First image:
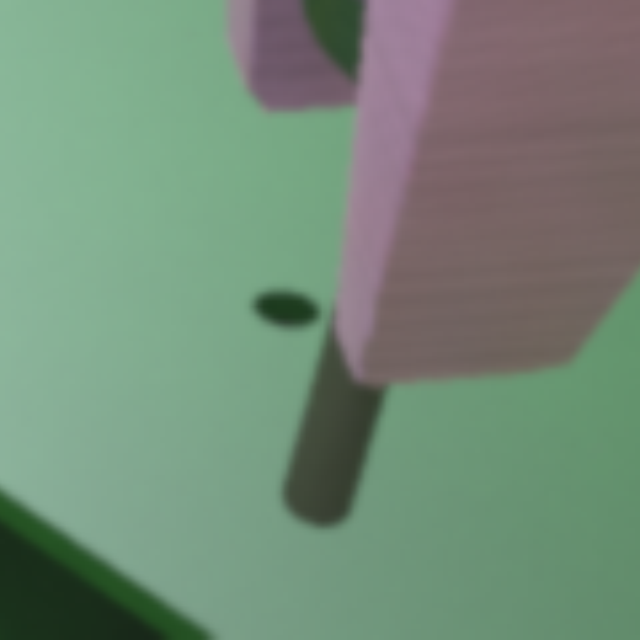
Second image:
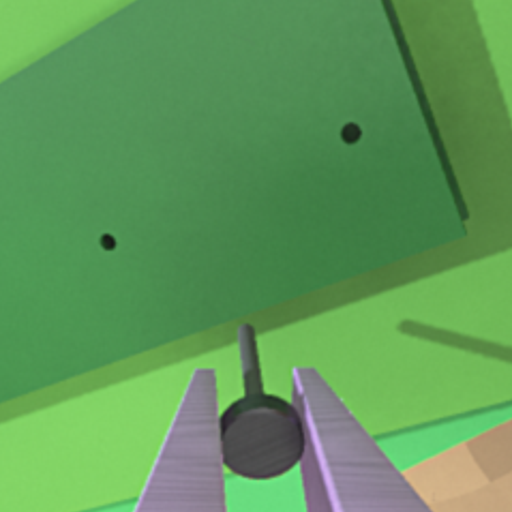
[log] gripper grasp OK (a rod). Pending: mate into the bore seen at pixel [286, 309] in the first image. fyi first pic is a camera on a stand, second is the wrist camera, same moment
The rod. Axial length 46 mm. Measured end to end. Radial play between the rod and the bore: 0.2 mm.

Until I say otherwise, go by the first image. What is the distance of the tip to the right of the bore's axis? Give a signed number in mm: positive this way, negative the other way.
2.9
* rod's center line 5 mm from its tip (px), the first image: (331, 446)
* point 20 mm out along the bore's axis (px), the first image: (313, 37)
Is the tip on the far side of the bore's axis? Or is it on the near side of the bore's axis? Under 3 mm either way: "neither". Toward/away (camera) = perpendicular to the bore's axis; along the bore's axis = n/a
near side
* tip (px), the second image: (246, 331)
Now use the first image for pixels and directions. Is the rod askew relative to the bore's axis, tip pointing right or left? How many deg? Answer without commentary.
left, 6°
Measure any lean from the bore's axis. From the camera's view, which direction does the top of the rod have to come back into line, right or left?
Left
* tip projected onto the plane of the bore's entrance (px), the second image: (259, 308)
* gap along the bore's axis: 12.5 mm
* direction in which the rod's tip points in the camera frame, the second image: [0.00, -0.56, 0.83]
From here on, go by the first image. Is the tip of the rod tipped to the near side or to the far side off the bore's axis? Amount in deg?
far side, 17°
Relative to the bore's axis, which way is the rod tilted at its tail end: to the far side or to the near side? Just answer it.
near side
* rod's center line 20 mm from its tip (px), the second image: (251, 375)
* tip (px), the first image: (316, 502)
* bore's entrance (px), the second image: (107, 242)
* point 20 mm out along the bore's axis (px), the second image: (73, 273)
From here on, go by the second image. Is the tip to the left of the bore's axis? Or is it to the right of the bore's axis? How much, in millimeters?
right, 38.2 mm
